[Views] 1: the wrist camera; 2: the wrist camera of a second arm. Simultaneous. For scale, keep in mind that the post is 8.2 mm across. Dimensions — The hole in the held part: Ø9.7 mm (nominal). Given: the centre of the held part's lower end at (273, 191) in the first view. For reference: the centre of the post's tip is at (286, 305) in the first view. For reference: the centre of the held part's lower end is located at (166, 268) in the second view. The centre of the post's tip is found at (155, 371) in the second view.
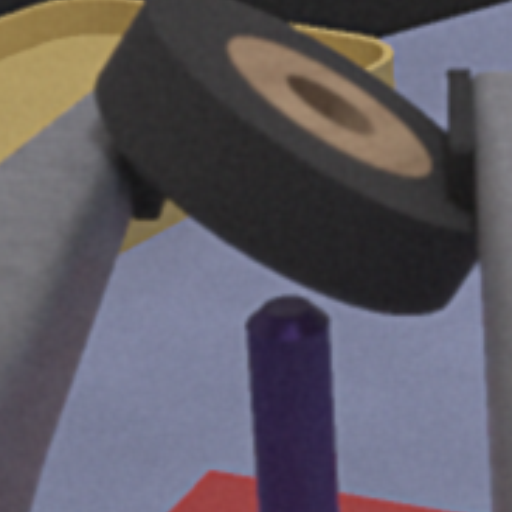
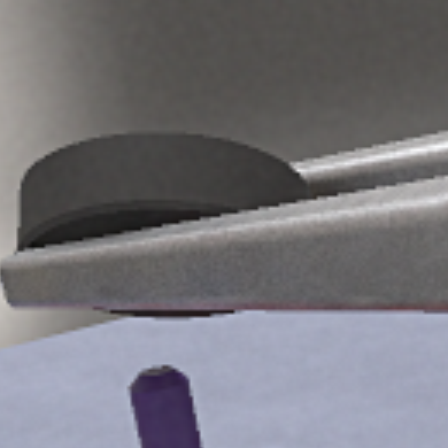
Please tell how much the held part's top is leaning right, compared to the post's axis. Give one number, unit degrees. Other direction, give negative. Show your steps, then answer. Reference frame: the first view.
Leading end at (273, 191)
10 mm back along its center line: (331, 104)
If it were straight, that would be at (267, 89)
The difference has a component of 62.9 px right
At about 11.05 px/mm, that's 62.9 / 11.05 = 5.7 mm
Its top leans asin(5.7 / 10) = 35° that way, so its leading end points left
Answer: 35

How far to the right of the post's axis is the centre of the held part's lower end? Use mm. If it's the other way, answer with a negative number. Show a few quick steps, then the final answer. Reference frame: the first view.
Leading end at (273, 191), post at (286, 305)
Gap along the axis ≈ 13.9 mm
Pushed straight on, it lands at (282, 327)
Its miss has a component of 6.0 px left
Scale that way ≈ 10.54 px/mm
Offset = 6.0 / 10.54 = 0.6 mm
Answer: -0.6

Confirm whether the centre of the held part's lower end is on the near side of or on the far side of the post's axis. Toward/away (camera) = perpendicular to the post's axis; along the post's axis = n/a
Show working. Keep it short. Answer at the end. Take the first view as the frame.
The first view: leading end at (273, 191), post at (286, 305)
The second view: leading end at (166, 268), post at (155, 371)
Let g be the gap along the axis, d the offset away from the first view's camera, and s the offset to the right in the first view
s ≈ -0.6 mm
In the first view it looks 10.6 mm out along the axis: 0.9 g + 0.43 d = 10.6
In the second view it looks 4.2 mm across the axis (right is positive): -0.94 d + 0.35 s = 4.2
Solving: g = 14.0 mm, d = -4.7 mm
Answer: near side
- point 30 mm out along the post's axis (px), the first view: (269, 10)
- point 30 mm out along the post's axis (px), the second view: (109, 150)
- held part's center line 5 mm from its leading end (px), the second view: (167, 233)
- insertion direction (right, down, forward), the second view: [0.15, 0.95, 0.28]
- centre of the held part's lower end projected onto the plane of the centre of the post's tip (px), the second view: (187, 368)
